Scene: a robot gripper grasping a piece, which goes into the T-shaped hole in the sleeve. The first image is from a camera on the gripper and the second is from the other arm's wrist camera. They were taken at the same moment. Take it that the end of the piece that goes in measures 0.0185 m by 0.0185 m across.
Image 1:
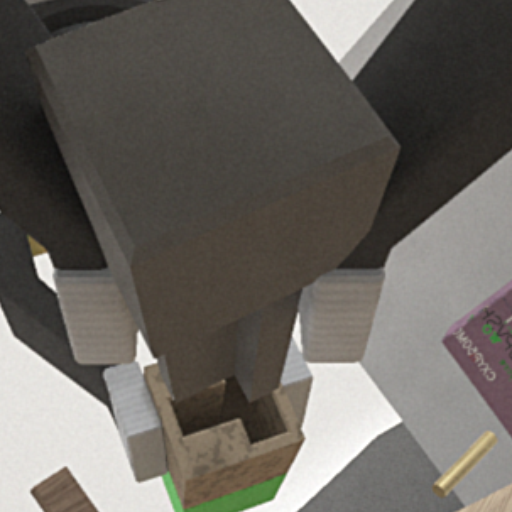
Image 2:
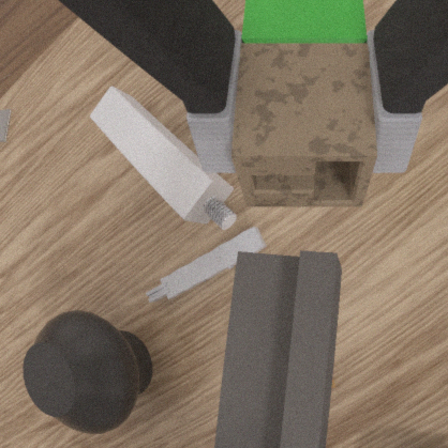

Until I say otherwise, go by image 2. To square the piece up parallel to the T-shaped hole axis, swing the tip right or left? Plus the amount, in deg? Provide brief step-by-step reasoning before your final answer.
Tip at [290, 258]
30 mm back along its center line: [273, 417]
If it were straight, that would be at [288, 420]
The difference has a component of 16.1 px left
At about 5.72 px/mm, that's 16.1 / 5.72 = 2.8 mm
Its back end leans asin(2.8 / 30) = 5° that way, so its tip points right
So: 5° left

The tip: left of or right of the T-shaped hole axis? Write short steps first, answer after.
Tip at [290, 258], T-shaped hole at [304, 184]
Gap along the axis ≈ 15.8 mm
Pushed straight in, it lands at [290, 181]
Its miss has a component of 13.5 px left
Scale that way ≈ 5.01 px/mm
Offset = 13.5 / 5.01 = 2.7 mm
So: Left

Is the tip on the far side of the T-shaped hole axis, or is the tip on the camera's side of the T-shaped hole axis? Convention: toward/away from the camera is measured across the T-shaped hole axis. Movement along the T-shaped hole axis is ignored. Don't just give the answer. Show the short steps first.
Image 2: tip at [290, 258], T-shaped hole at [304, 184]
Image 1: tip at [212, 367], T-shaped hole at [223, 402]
Let g be the gap along the axis, d the offset away from image 2's camera, and s the offset to the right in image 2
s ≈ -2.7 mm
In image 2 it looks 13.8 mm out along the axis: 0.92 g + 0.39 d + 0.01 s = 13.8
In image 1 it looks 6.1 mm out along the axis: 0.36 g - 0.81 d + 0.46 s = 6.1
Solving: g = 15.9 mm, d = -2.0 mm
So: Camera's side

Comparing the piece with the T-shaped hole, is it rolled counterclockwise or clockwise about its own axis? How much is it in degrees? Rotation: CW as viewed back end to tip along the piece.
7° counterclockwise

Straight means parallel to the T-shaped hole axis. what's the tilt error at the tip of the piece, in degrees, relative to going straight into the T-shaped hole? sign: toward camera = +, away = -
+5°

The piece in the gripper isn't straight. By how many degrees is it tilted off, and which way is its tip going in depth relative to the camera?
5°, tip toward the camera
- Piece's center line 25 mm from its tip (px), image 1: [210, 320]
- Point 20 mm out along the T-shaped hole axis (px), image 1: [230, 363]
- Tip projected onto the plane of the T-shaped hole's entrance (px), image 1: [208, 398]
